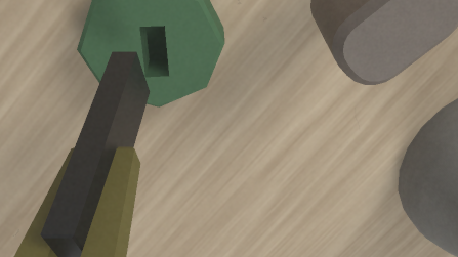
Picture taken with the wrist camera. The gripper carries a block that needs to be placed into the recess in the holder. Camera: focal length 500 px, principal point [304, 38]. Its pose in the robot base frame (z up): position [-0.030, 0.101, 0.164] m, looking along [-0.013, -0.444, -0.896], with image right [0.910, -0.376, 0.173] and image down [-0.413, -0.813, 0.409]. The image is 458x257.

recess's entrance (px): [154, 52]
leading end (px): [132, 71]
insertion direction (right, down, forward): [-0.17, -0.41, 0.90]
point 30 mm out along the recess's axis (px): [144, 100]
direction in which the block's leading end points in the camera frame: [0.00, -0.69, 0.72]
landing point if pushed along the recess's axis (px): [138, 48]
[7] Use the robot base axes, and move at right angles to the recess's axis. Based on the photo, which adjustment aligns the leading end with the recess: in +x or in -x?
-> +x
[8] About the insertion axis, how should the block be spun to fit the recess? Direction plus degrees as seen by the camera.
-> CW 3°
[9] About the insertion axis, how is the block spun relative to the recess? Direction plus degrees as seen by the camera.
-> CCW 3°
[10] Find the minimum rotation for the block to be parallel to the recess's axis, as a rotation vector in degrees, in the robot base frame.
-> [-14, 16, 0]
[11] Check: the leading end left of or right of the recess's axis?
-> left
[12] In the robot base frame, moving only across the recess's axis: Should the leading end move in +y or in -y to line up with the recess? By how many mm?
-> 3.2 mm -y
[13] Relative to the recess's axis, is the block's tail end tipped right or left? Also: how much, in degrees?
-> 3° left
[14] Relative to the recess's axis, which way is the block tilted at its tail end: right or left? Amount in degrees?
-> 3° left
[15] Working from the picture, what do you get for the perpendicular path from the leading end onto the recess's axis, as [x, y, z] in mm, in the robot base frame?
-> [3.8, -3.2, 0.0]
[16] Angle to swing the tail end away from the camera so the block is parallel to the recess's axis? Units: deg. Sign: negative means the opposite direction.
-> -21
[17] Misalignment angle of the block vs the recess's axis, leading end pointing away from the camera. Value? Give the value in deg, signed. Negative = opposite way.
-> -21
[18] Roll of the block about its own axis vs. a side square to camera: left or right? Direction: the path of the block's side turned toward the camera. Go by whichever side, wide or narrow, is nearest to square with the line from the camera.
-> left
